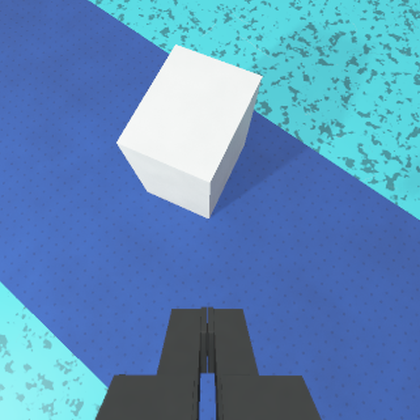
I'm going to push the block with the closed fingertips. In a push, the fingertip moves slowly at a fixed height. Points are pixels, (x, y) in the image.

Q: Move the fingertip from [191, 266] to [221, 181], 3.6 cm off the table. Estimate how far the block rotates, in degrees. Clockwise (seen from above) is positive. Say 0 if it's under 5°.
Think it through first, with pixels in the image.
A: In the image, it goes mostly up.
The center of mass is at [194, 144].
The push's line passes right of the center of mass.
Pushing up, right of the center of mass, turns it counterclockwise.
Answer: -18
